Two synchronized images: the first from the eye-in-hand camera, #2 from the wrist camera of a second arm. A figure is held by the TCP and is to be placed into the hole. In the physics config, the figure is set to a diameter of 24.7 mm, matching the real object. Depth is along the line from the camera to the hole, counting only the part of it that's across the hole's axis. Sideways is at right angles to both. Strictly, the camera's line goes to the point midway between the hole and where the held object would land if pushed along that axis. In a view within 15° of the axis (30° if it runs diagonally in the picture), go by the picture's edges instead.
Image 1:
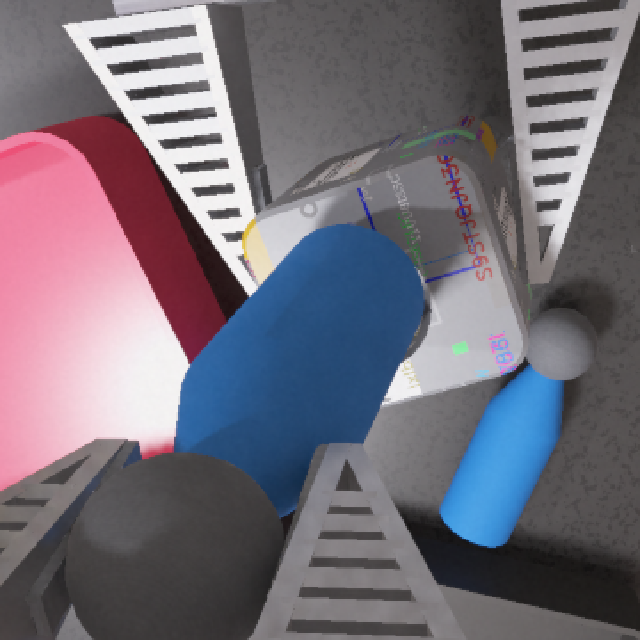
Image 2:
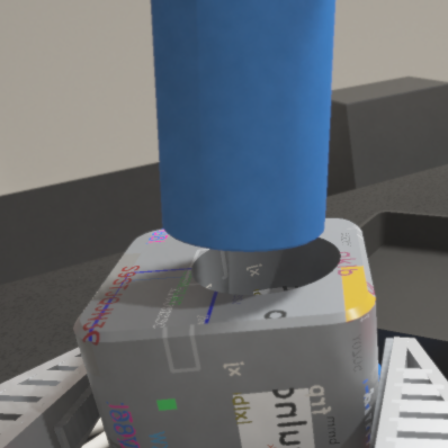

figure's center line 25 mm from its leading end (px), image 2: (245, 59)
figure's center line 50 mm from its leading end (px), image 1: (242, 461)
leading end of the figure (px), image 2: (246, 227)
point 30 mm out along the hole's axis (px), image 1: (324, 373)
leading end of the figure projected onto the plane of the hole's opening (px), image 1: (361, 278)
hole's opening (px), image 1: (361, 307)

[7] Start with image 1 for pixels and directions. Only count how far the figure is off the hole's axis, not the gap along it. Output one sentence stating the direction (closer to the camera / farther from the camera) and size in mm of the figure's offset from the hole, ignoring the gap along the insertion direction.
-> The figure is 4.9 mm closer to the camera.
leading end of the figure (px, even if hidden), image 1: (353, 292)

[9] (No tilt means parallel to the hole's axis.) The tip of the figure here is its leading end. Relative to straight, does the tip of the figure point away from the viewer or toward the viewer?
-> toward

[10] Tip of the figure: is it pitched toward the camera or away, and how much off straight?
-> Toward, 8°
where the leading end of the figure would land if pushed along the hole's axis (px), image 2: (252, 274)
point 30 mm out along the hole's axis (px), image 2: (244, 79)

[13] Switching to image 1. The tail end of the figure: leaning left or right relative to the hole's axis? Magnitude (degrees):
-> left, 1 degree

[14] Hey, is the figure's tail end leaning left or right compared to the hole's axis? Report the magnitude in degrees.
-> left, 1 degree
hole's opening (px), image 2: (267, 260)
